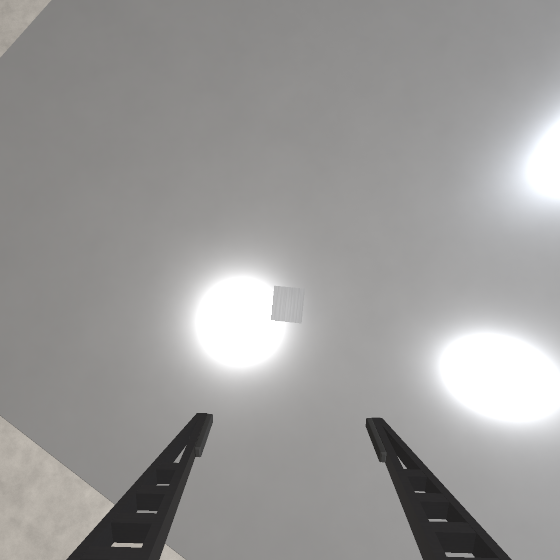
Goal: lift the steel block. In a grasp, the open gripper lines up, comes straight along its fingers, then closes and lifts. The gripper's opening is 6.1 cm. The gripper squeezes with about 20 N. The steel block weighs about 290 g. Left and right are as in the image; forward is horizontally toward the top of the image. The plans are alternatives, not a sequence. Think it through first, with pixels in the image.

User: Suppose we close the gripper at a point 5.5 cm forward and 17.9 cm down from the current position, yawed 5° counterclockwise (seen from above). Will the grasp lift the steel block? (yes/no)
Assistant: Open fingertips: (254, 306) and (314, 302)
Their height above the table: 1.4 cm
Way in: clear.
The fingers overlap it by 2.7 cm from their tips.
Width at the pads: 2.9 cm
Once gripped, the pads press on it about 5° from head-on.
Weight: about 290 g
Center of mass: (287, 305)
The pads can hold that.
Answer: yes

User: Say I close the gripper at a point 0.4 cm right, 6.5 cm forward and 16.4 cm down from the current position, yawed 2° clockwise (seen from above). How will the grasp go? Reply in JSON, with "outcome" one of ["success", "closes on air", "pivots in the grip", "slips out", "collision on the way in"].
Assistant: Open fingertips: (257, 291) and (320, 295)
Their height above the table: 2.9 cm
Way in: clear.
The fingers overlap it by 1.2 cm from their tips.
Width at the pads: 2.8 cm
Once gripped, the pads press on it head-on.
Weight: about 290 g
Center of mass: (287, 305)
The pads can hold that.
Answer: {"outcome": "success"}

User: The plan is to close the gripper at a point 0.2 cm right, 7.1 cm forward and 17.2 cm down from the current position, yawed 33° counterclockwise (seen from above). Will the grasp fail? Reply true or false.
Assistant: Open fingertips: (260, 305) and (312, 273)
Their height above the table: 2.0 cm
Way in: clear.
The fingers overlap it by 2.1 cm from their tips.
They meet a corner or a slope.
That's too steep for friction to hold.
Answer: true

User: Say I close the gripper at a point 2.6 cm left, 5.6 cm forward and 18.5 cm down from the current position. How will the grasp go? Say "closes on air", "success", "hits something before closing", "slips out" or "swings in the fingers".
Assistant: Open fingertips: (229, 303) and (288, 304)
Their height above the table: 0.8 cm
Way in: a finger hits the steel block at (291, 317).
Answer: hits something before closing

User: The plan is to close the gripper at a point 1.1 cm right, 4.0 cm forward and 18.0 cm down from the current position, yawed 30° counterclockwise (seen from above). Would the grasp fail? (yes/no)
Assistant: Open fingertips: (268, 334) and (321, 305)
Their height above the table: 1.3 cm
Way in: clear.
The fingers overlap it by 1.8 cm from their tips.
They meet a corner or a slope.
That's too steep for friction to hold.
Answer: yes
